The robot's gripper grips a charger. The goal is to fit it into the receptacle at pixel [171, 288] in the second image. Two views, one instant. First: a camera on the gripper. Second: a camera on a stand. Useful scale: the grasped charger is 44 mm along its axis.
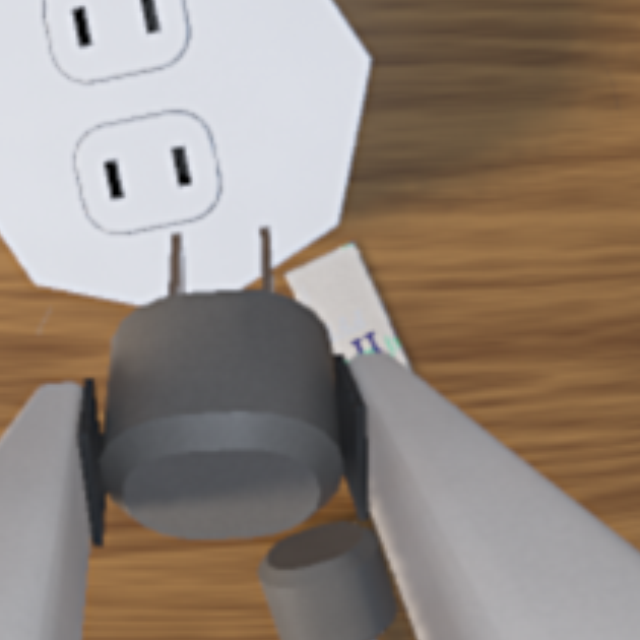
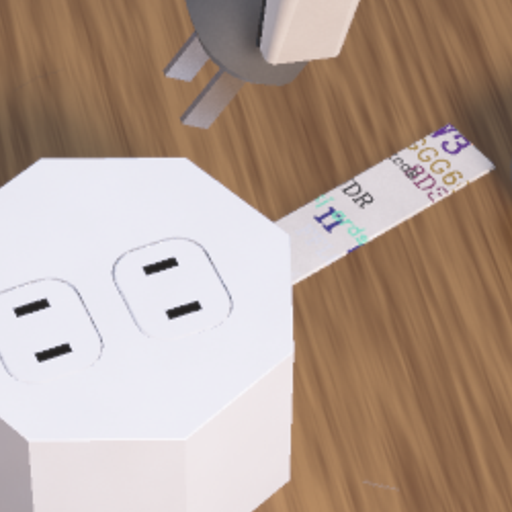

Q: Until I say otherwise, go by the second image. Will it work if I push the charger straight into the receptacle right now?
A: No. Tilt the charger's back end 32° left and 6° closer to the camera, pivoting on its tip. Twist it 6° counterclockwise, as seen from its back end. Move the charger 2.9 mm left and 13.8 mm closer to the camera. Then guide it straight in.
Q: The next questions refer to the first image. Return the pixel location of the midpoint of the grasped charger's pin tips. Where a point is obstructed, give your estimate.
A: (222, 243)
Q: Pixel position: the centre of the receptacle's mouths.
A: (147, 173)
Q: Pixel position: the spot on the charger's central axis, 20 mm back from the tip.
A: (222, 346)
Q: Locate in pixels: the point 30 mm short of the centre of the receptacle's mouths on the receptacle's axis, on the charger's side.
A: (137, 195)
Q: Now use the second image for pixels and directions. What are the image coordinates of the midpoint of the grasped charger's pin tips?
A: (184, 100)
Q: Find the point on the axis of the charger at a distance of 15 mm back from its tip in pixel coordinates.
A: (223, 51)
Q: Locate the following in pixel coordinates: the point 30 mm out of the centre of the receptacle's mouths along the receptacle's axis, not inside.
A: (170, 192)
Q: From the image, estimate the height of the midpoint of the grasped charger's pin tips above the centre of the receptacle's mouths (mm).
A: 42.1
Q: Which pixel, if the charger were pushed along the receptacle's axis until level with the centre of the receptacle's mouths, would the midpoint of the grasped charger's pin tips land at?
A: (185, 237)
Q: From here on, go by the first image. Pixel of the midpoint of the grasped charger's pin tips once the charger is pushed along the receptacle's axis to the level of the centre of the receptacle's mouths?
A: (218, 201)
